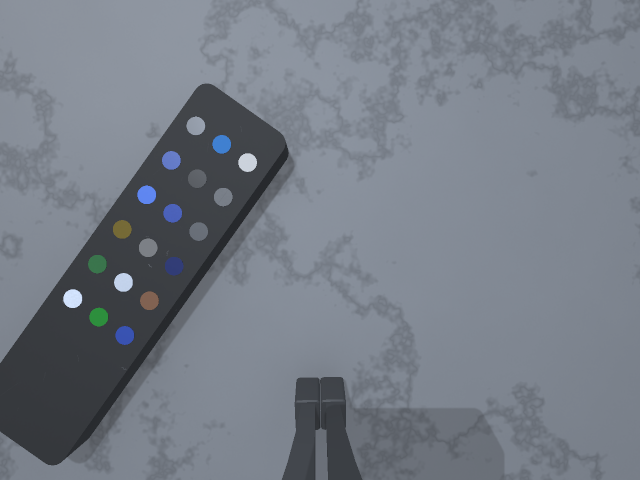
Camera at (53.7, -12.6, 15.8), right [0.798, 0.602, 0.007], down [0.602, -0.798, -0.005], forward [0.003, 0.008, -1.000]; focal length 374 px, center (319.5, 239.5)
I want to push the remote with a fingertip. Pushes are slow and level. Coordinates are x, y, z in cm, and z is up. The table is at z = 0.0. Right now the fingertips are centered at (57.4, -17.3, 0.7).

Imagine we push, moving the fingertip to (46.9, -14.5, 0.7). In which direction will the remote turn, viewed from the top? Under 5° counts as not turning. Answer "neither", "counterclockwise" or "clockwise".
counterclockwise
